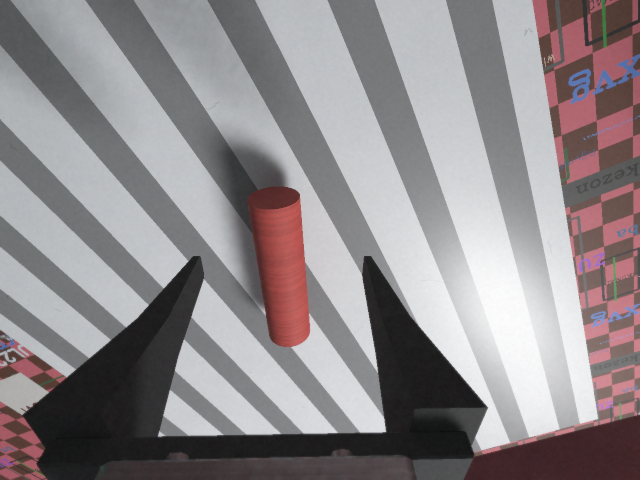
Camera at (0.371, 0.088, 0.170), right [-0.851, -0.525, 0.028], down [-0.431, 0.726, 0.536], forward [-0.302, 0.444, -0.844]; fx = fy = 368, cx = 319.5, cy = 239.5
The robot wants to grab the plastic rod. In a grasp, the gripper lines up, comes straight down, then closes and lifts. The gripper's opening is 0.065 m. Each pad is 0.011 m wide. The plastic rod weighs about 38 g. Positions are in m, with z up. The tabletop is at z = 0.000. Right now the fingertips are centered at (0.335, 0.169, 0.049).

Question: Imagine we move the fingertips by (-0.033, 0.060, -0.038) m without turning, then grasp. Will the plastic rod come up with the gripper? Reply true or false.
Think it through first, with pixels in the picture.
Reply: Open fingertips: (232, 321) and (342, 320)
Their height above the table: 0.011 m
Way in: clear.
The fingers overlap it by 0.014 m from their tips.
Width at the pads: 0.025 m
Once gripped, the pads press on it head-on.
Weight: about 38 g
Center of mass: (282, 272), 0.037 m horizontally from the middle of where it's gripped
The pads can hold that.
Answer: true

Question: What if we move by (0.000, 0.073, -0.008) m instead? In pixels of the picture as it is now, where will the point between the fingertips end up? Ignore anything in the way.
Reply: (215, 355)

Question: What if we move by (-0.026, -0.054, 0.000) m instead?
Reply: (418, 191)

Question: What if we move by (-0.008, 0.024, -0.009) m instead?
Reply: (273, 297)

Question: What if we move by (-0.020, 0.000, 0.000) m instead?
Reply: (325, 285)
